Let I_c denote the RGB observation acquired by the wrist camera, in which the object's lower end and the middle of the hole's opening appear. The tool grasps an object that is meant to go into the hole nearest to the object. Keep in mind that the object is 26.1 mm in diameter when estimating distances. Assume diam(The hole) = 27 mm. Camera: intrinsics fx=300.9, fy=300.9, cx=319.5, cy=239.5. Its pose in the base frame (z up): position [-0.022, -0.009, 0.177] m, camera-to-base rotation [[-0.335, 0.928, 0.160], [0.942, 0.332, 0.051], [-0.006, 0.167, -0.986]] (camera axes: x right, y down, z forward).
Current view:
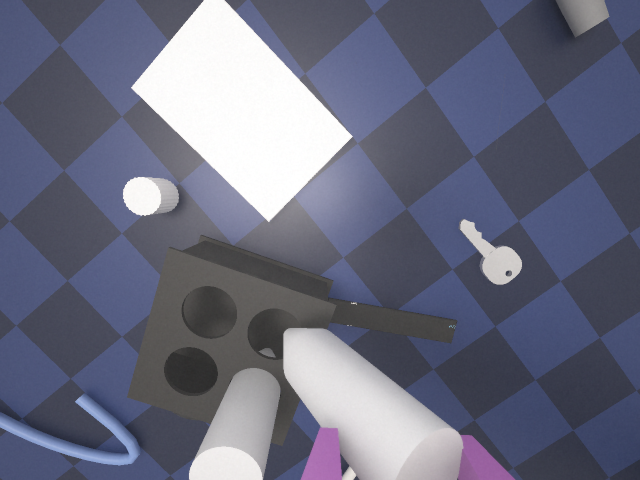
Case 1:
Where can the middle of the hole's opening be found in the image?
(274, 334)

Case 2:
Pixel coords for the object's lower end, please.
(289, 334)

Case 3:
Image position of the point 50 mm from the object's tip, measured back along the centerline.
(349, 396)

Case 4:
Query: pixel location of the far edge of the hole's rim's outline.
(268, 358)

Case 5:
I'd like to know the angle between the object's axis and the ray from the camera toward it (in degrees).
36 degrees

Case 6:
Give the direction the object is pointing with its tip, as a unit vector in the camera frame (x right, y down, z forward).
[-0.50, -0.15, 0.85]

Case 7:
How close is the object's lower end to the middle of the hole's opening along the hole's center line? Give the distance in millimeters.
1.8 mm

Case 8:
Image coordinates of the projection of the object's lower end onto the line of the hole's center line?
(274, 336)

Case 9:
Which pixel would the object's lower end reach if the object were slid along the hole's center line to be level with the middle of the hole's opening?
(289, 332)

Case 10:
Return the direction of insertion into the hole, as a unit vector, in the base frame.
[0.00, 0.00, -1.00]

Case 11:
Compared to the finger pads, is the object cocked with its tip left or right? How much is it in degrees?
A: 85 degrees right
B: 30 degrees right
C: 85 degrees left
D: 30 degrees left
D

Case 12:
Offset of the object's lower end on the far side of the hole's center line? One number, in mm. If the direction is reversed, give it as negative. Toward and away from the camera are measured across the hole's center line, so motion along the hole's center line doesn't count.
-2.9

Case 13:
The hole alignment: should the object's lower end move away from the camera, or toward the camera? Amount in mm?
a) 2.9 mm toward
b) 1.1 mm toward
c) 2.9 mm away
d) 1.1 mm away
c

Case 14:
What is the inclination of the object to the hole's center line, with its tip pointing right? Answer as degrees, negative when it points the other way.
-29

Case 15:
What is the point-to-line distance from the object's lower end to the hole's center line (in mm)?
7.5 mm
